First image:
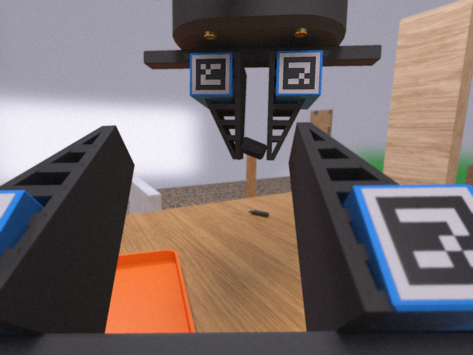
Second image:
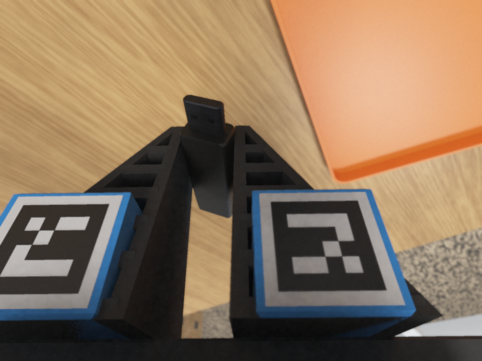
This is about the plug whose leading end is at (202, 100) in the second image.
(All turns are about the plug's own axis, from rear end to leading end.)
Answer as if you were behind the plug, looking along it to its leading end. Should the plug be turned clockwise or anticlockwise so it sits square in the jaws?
clockwise
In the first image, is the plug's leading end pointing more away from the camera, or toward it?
toward
